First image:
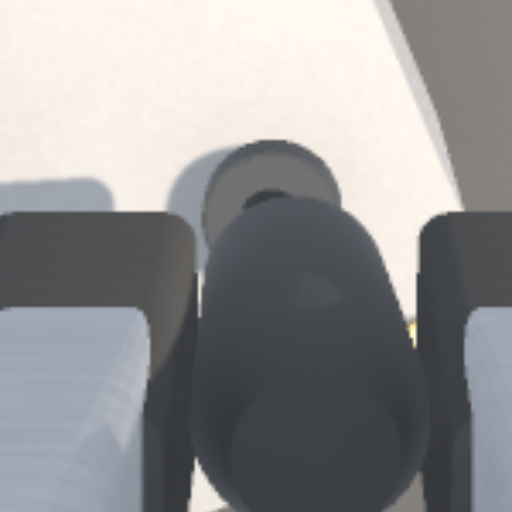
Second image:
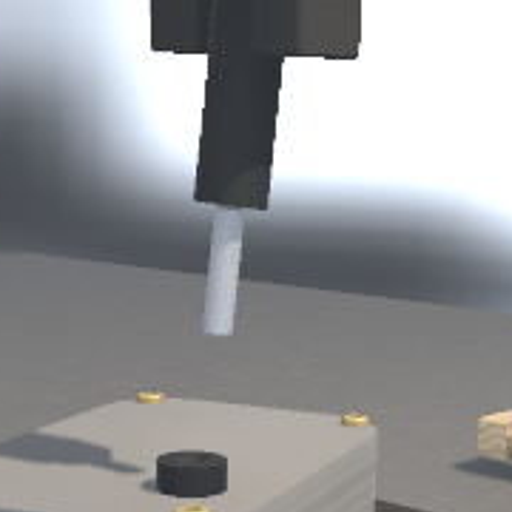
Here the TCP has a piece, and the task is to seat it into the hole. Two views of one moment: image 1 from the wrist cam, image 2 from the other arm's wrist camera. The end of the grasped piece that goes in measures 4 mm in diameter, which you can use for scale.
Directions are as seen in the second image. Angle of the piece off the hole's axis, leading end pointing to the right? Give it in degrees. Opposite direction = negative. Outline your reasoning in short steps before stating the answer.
Leading end at (216, 336)
30 mm back along its center line: (240, 115)
If it were straight, that would be at (219, 113)
The difference has a component of 20.9 px to the right
At about 7.63 px/mm, that's 20.9 / 7.63 = 2.7 mm
Its back end leans asin(2.7 / 30) = 5° that way, so its leading end points to the left
Final answer: -5
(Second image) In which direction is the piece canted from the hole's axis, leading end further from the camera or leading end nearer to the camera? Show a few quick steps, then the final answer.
If it were straight, the piece would be seen about 81° from end-on
It's seen about 83° from end-on
Its back end leans 83 - 81 = 2° further from the camera, so its leading end points nearer to the camera
Final answer: Nearer
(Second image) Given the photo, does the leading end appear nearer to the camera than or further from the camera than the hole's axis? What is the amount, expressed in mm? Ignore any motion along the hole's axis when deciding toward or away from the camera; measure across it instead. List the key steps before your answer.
The second image: leading end at (216, 336), hole at (192, 459)
The first image: leading end at (288, 238), hole at (271, 221)
Let g be the gap along the axis, d the offset away from the second image's camera, and s the offset to the right in the second image
s ≈ 3.2 mm
In the second image it looks 16.9 mm out along the axis: 0.97 g + 0.25 d = 16.9
In the first image it looks 1.1 mm across the axis (right is positive): -0.78 d + 0.62 s = 1.1
Solving: g = 17.1 mm, d = 1.1 mm
Final answer: Further, 1.1 mm
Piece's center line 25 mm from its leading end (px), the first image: (297, 310)
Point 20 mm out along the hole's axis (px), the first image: (266, 299)
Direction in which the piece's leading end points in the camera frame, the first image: [-0.03, -0.06, 1.00]
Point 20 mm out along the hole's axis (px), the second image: (193, 316)
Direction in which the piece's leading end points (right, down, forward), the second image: [-0.14, 0.98, 0.16]
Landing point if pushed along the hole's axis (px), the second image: (215, 457)
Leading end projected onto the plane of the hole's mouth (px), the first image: (290, 177)
